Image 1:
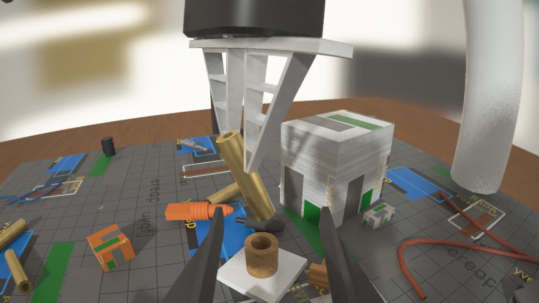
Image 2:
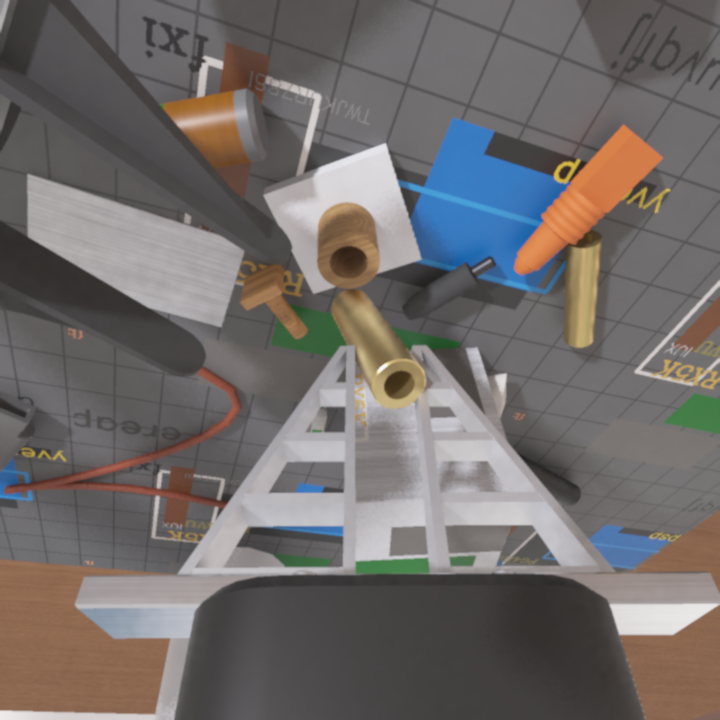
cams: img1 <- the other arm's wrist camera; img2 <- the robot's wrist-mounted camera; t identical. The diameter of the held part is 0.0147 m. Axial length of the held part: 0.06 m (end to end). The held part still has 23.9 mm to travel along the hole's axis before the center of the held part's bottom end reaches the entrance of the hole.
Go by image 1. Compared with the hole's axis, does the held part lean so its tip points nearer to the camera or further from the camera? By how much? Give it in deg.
further, 2.4°
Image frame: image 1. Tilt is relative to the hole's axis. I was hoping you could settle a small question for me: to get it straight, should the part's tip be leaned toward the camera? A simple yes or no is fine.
Yes
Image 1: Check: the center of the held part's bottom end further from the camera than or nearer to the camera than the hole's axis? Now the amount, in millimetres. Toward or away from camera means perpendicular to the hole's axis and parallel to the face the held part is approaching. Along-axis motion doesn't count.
further, 2.4 mm
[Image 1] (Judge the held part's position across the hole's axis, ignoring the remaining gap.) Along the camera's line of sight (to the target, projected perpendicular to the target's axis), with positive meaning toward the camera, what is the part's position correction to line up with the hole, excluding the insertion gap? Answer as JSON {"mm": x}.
{"mm": 2.4}
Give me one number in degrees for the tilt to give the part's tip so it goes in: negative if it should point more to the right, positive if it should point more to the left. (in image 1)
+20.4°
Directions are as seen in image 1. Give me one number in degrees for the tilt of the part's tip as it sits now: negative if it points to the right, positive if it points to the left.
-20.4°
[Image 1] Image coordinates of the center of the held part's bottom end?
(265, 214)
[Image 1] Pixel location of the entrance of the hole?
(261, 242)
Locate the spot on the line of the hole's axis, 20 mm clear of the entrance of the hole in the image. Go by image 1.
(260, 220)
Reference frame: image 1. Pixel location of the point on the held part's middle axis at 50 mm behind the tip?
(234, 150)
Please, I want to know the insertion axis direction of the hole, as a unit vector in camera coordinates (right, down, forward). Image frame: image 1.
[0.00, 0.93, 0.37]
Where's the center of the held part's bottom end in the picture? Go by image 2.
(351, 308)
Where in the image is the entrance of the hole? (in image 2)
(348, 262)
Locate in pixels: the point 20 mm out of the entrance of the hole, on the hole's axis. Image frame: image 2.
(350, 293)
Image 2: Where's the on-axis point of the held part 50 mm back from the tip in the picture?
(388, 368)
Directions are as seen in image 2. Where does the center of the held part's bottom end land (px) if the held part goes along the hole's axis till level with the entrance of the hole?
(349, 271)
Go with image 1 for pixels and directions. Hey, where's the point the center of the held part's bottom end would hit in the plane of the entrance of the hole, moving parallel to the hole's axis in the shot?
(265, 240)
